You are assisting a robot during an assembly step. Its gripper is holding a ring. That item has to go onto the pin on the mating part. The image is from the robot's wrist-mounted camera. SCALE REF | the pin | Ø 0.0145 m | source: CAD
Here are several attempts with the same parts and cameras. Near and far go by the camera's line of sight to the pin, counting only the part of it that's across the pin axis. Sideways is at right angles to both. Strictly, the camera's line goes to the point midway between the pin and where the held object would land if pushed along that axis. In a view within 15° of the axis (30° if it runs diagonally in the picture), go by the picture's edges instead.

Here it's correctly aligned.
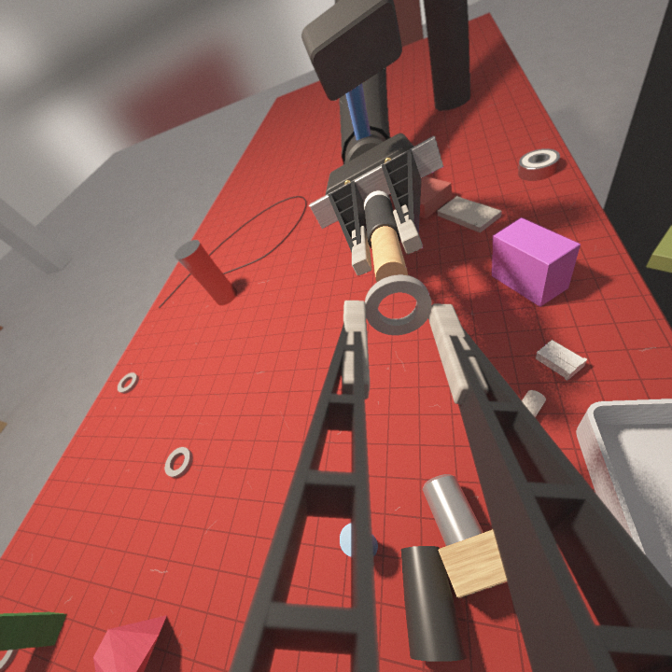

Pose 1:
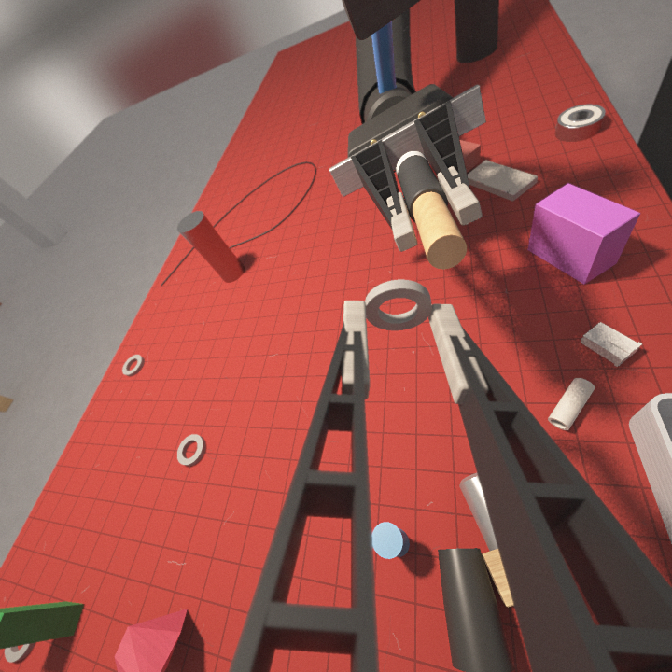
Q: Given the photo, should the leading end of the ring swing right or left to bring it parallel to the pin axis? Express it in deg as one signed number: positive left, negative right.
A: 4.2
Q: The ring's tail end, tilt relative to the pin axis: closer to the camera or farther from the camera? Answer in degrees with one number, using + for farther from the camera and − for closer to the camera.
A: 10.5
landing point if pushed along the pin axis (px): [395, 289]

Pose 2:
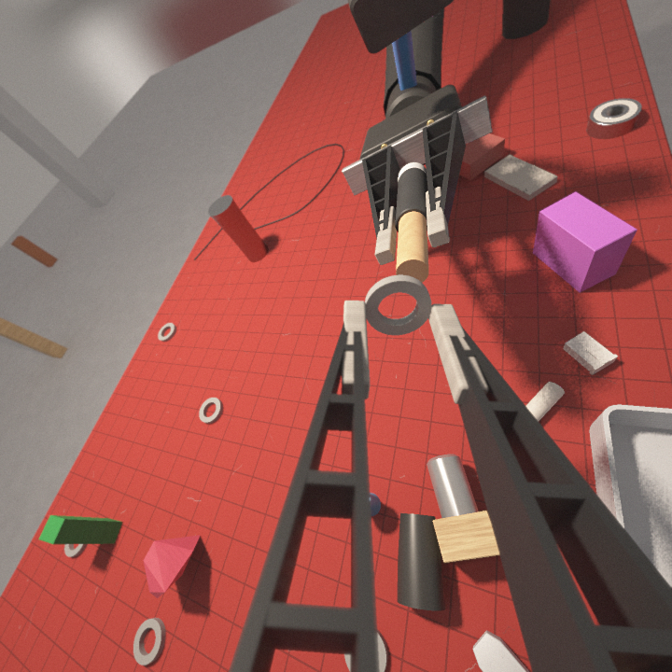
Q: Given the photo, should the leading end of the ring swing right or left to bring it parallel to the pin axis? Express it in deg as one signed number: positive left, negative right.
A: -7.9
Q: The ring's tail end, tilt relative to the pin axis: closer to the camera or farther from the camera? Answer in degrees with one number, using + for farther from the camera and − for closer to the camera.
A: -8.4
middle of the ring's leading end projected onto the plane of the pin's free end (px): [398, 268]

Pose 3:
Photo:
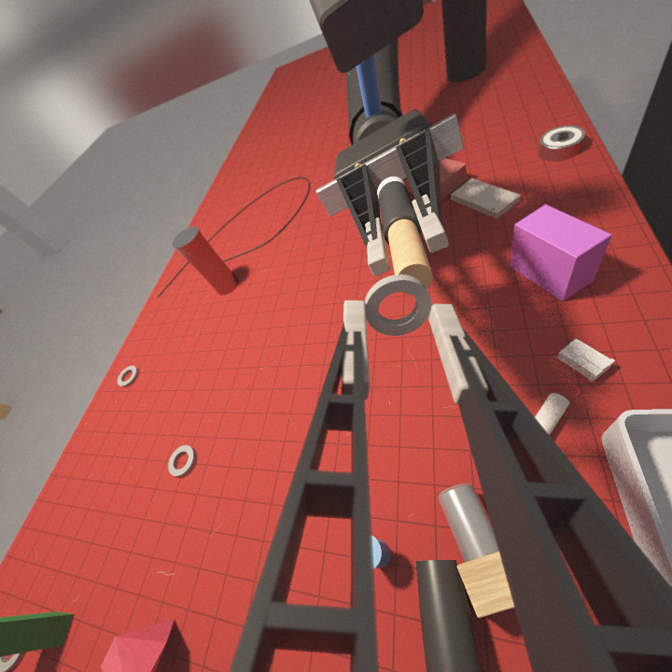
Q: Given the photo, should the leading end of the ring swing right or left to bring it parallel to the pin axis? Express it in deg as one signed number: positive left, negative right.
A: -4.9
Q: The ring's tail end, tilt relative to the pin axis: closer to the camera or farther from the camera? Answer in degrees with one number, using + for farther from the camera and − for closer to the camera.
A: -4.2
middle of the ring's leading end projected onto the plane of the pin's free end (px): [394, 292]

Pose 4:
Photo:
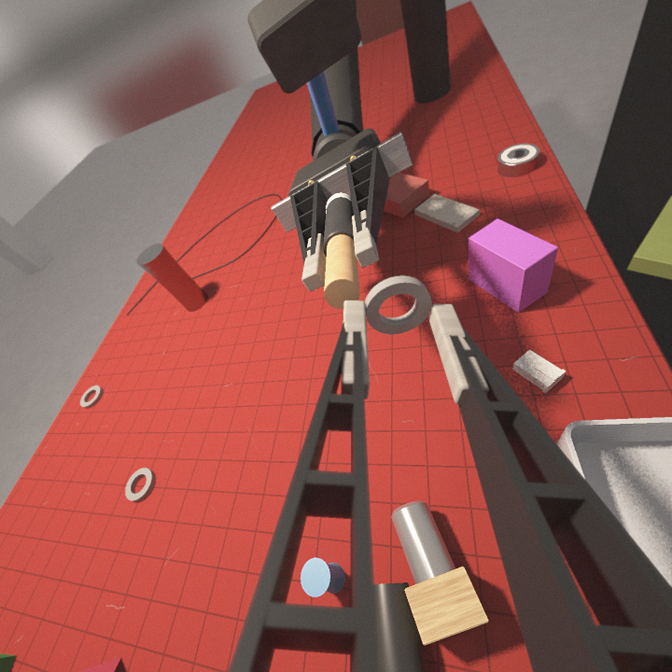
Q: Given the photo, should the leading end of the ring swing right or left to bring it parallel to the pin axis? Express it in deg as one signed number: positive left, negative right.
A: -5.4
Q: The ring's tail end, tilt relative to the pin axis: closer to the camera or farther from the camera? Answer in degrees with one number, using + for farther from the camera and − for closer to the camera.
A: 4.2
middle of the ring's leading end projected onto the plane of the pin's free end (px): [395, 300]

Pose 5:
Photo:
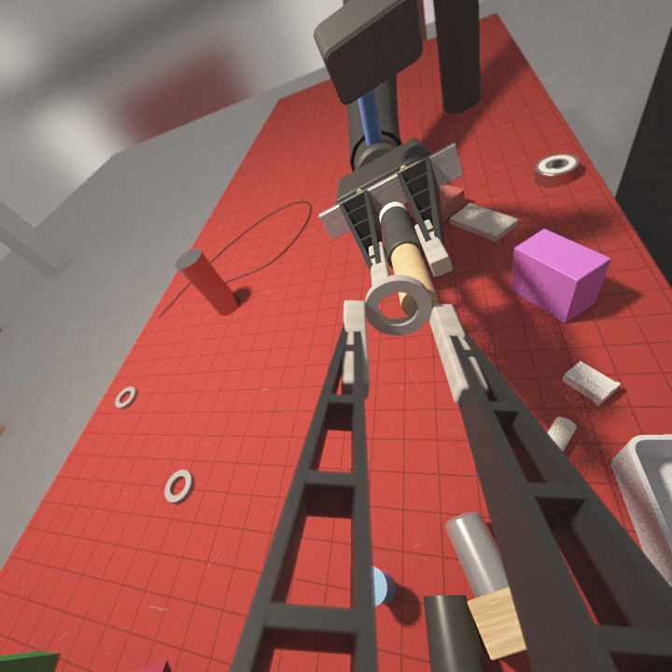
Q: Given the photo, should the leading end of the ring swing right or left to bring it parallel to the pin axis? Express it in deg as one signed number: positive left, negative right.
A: 4.3
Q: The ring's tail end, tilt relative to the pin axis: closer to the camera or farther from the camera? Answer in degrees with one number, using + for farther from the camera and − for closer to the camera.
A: -2.2
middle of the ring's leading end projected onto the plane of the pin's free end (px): [397, 301]
